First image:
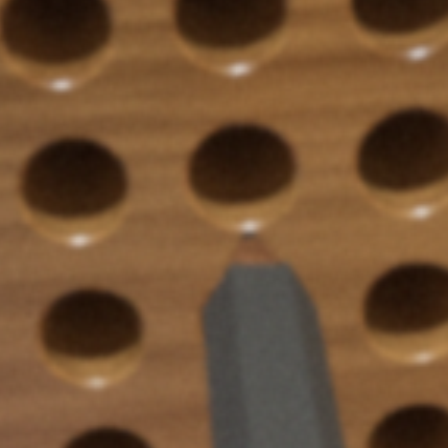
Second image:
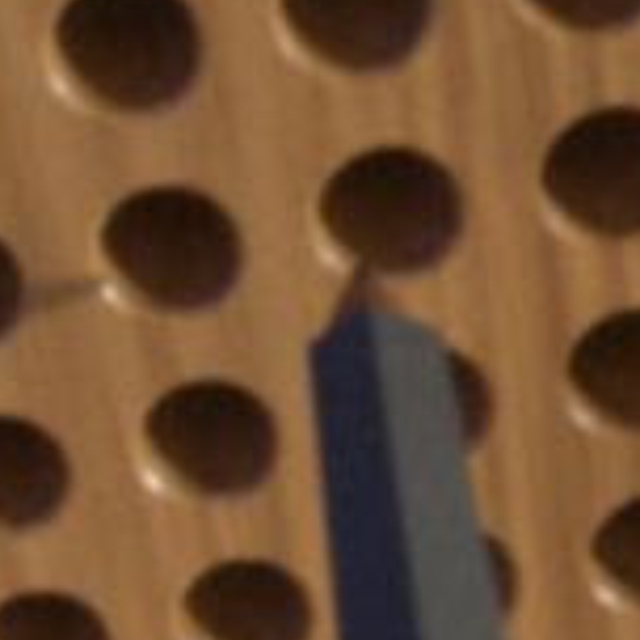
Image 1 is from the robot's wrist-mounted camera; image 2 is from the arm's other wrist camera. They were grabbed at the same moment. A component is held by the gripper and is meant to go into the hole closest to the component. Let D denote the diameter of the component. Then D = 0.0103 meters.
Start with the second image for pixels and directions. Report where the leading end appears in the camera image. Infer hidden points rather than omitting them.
(360, 269)

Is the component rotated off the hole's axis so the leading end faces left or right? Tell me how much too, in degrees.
0 deg

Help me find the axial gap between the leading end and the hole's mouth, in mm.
7.7 mm

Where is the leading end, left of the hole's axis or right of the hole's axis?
Left

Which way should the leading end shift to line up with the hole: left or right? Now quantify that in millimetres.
Right, 2.7 mm

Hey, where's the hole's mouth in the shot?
(388, 215)

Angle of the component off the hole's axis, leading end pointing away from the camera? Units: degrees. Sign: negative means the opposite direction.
0

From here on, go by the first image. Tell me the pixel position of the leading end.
(249, 234)

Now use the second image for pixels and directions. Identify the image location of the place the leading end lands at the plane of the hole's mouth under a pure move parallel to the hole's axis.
(353, 222)

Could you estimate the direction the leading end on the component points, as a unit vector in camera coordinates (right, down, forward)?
[0.02, -0.45, 0.89]

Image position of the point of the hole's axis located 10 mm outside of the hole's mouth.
(400, 276)

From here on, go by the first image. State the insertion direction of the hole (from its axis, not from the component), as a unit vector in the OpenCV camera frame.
[0.02, -0.44, 0.90]

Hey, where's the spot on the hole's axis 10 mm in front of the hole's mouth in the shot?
(247, 220)

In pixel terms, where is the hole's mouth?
(242, 176)

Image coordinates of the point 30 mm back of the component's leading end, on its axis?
(272, 399)

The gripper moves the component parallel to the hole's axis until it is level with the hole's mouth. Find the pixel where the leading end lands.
(244, 200)
